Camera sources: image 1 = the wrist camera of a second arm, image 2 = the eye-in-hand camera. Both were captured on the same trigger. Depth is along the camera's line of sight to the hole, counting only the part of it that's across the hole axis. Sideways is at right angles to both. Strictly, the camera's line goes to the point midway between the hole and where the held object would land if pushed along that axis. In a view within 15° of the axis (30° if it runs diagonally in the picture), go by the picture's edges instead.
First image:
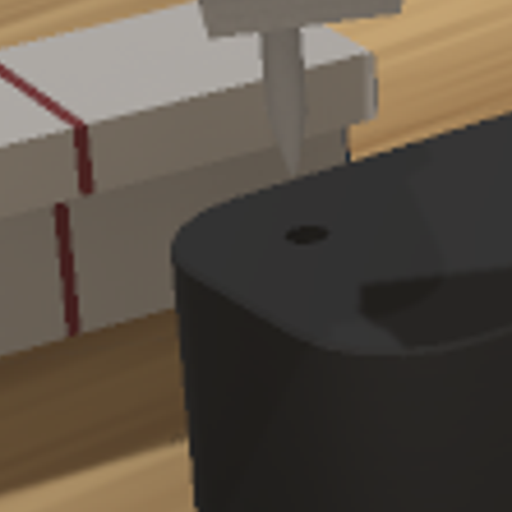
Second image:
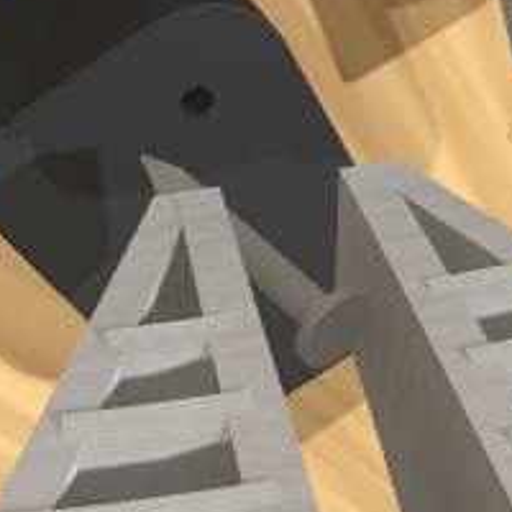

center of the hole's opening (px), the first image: x=306, y=234
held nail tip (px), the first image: x=293, y=174
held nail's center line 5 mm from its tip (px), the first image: x=286, y=106
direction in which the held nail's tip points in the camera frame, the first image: [0.10, 0.99, 0.13]
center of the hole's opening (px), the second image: x=197, y=101
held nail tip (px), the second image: x=142, y=156
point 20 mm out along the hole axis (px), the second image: x=276, y=227
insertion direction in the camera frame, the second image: [-0.31, -0.50, 0.81]
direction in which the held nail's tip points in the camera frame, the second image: [-0.57, -0.43, 0.70]
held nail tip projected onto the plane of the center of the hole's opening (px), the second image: x=117, y=107
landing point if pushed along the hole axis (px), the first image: x=301, y=277

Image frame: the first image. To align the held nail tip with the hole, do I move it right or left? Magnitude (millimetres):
right, 0.7 mm

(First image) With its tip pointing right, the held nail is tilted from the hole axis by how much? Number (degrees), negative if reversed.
1

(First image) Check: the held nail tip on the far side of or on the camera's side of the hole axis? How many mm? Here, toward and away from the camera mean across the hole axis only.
camera's side, 8.0 mm

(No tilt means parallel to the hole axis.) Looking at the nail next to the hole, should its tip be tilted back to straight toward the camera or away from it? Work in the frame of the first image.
Its tip should be tilted back away from the camera.

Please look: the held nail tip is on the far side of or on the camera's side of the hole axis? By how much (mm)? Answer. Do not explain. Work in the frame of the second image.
camera's side, 4.1 mm
